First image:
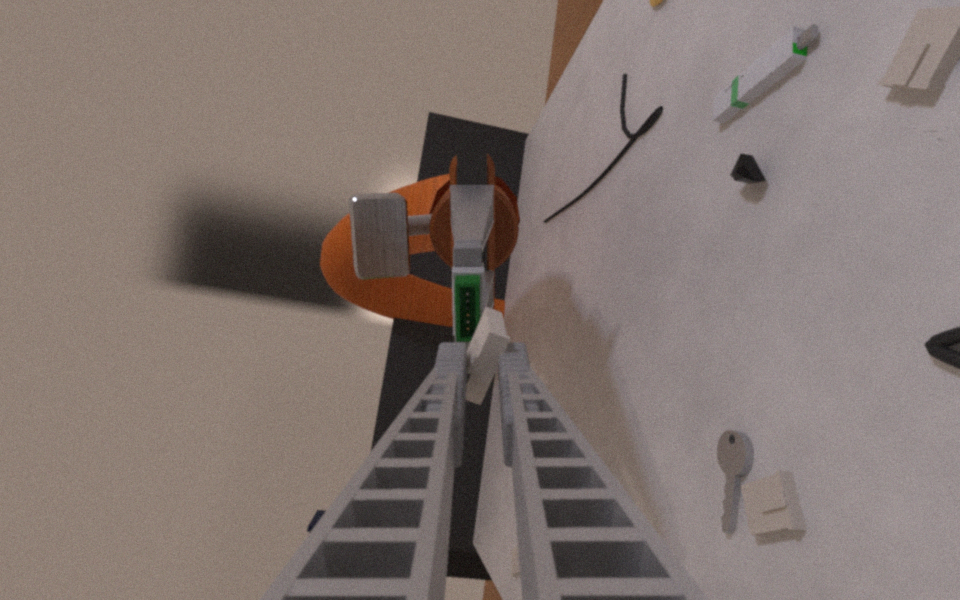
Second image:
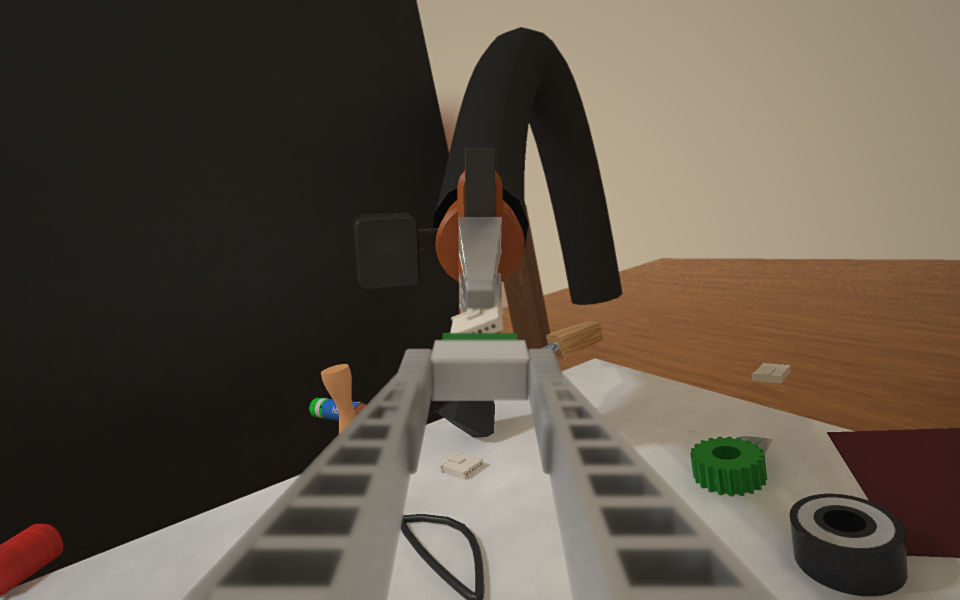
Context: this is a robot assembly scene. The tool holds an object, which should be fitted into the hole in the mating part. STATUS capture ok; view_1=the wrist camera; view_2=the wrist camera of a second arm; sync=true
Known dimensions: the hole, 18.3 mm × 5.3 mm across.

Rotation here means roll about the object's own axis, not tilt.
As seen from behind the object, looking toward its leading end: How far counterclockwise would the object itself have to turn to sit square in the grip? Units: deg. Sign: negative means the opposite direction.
22
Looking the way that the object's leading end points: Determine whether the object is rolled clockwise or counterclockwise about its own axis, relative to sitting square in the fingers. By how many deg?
22° clockwise
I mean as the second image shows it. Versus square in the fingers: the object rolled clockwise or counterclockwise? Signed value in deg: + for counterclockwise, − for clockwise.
22
